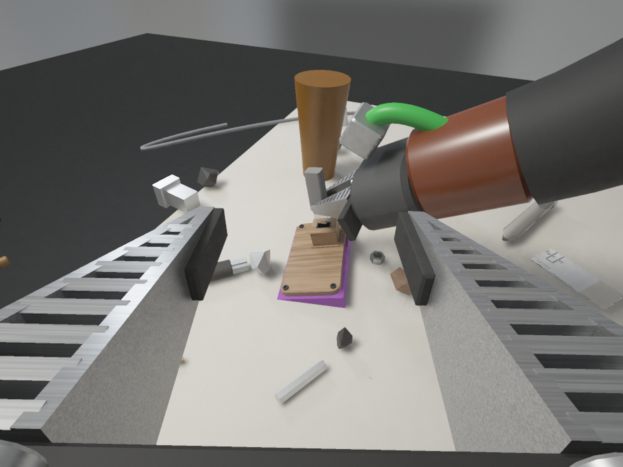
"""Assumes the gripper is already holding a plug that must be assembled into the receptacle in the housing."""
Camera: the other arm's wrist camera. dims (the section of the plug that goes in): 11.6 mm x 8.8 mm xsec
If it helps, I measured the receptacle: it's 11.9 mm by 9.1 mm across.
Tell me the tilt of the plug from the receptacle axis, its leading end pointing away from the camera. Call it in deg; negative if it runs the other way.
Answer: -2
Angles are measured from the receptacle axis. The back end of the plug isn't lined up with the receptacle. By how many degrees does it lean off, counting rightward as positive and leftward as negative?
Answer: +3°
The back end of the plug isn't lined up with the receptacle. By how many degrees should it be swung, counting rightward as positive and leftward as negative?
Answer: -3°
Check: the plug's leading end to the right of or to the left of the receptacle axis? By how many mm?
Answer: Left, 1 mm
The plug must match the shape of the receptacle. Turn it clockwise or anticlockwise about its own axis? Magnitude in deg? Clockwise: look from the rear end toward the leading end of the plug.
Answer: Can't tell exactly from this view: probably between 4° anticlockwise and 37° anticlockwise. I'd look again from closer, or from another side.
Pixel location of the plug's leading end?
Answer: (321, 221)
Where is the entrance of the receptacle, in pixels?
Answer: (323, 225)
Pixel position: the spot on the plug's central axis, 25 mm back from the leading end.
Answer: (318, 199)
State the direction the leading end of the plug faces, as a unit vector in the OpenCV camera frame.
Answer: [0.15, 0.80, 0.58]
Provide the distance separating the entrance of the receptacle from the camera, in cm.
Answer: 33.5 cm
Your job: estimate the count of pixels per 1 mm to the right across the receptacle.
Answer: 1.0
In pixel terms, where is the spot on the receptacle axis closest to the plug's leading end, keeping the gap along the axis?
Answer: (322, 221)
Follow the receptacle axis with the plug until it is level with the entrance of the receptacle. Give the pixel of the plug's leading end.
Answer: (322, 224)
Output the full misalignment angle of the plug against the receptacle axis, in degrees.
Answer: 4°
